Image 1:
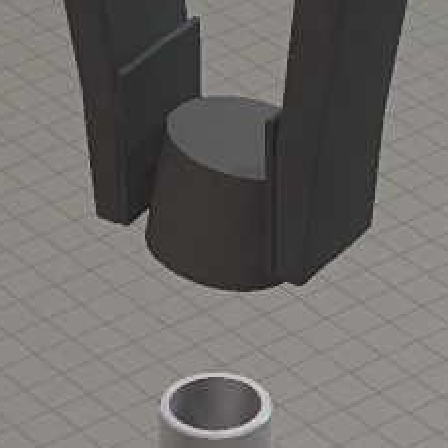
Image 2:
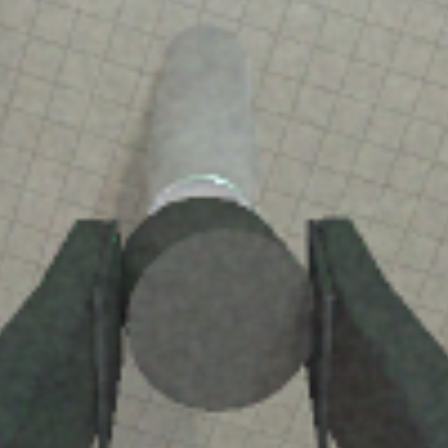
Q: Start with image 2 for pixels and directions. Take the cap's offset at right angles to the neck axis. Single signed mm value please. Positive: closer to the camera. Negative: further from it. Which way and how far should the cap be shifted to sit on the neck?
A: -2.4
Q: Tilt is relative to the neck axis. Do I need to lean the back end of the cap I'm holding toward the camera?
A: No.
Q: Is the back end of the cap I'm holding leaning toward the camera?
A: Yes.
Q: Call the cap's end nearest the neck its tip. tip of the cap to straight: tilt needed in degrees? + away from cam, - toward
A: -7°
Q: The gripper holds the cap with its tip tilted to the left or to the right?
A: The tip is tilted to the left.
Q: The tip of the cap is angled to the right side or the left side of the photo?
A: It is angled to the left side.
